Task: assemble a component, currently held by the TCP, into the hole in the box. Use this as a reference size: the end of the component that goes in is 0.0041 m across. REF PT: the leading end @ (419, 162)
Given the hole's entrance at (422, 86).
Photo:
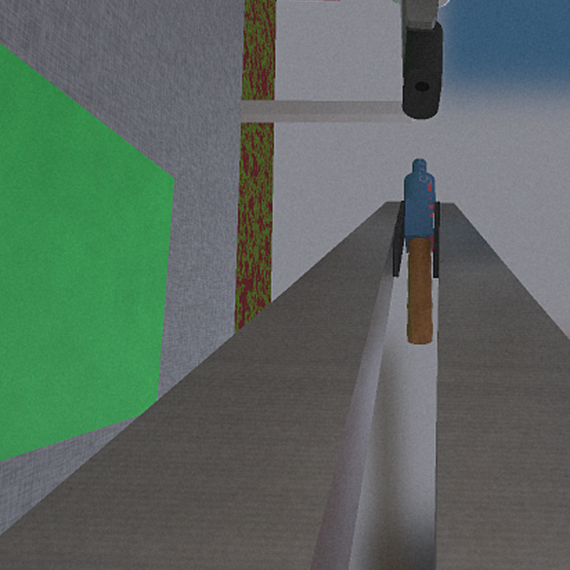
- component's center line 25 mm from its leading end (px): (419, 236)
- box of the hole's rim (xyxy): [415, 81, 429, 91]
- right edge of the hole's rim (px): (429, 87)
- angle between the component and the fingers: 32 deg
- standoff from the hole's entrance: 28.3 mm
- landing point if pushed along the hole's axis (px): (422, 86)
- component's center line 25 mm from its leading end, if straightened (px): (416, 242)
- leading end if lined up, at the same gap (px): (418, 162)
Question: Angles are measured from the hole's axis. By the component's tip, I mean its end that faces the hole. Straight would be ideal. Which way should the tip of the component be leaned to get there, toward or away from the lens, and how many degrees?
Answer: Toward the lens, 8°
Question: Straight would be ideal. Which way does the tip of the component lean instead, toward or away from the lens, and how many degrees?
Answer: Away from the lens, 8°
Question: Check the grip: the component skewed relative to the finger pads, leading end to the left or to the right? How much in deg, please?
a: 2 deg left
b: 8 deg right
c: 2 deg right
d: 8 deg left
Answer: a
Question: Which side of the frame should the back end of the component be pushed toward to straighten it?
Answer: Left
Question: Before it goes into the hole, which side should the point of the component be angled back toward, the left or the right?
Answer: It should be angled back toward the right.
